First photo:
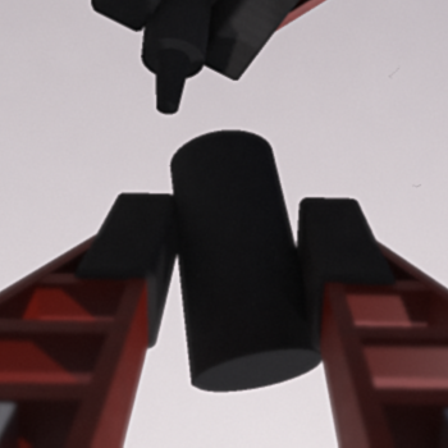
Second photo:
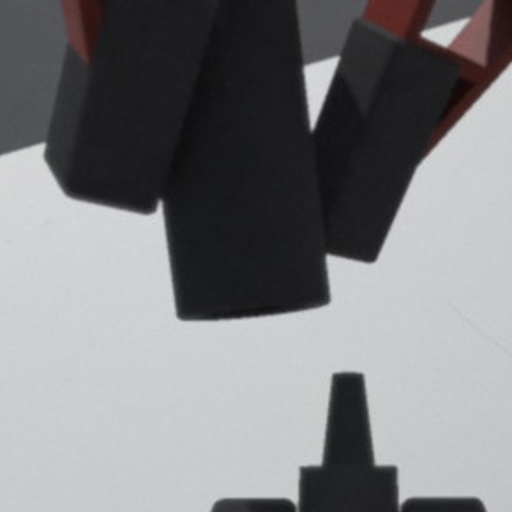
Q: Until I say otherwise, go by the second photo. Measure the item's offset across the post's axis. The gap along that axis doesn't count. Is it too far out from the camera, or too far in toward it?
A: Too far in toward the camera, 0.9 mm.
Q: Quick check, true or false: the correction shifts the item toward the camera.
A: False
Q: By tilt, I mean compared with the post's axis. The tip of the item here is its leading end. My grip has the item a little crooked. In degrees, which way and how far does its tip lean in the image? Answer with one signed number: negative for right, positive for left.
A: -7°
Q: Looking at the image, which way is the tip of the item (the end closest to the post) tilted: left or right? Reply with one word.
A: right
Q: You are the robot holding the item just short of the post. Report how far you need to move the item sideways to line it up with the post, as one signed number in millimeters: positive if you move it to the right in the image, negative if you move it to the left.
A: +10.3 mm
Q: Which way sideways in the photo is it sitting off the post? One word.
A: left
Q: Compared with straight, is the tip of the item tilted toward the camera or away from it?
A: The tip is tilted 9° away from the camera.
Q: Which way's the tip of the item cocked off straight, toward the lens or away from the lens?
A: Away
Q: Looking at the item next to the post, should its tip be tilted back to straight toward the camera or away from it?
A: Its tip should be tilted back toward the camera.
